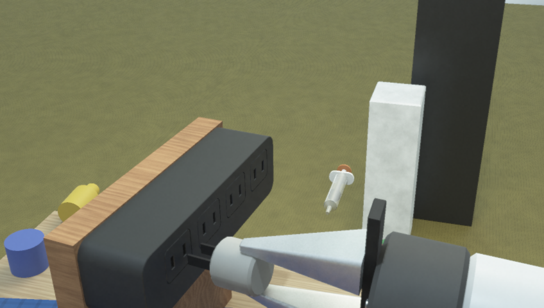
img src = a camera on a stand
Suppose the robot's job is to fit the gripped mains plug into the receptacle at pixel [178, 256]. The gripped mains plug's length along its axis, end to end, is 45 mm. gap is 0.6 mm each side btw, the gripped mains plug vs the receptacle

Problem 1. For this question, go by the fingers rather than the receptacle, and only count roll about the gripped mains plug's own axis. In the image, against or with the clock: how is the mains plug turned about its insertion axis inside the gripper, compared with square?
with the clock
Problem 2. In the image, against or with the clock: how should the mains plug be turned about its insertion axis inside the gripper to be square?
against the clock
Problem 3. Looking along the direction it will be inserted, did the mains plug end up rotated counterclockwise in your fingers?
No
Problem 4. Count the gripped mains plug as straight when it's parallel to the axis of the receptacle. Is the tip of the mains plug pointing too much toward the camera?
No
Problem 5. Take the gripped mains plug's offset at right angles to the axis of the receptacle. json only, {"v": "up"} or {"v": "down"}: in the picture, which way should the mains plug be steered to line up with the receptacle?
{"v": "down"}
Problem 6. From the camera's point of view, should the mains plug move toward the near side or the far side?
Toward the near side.
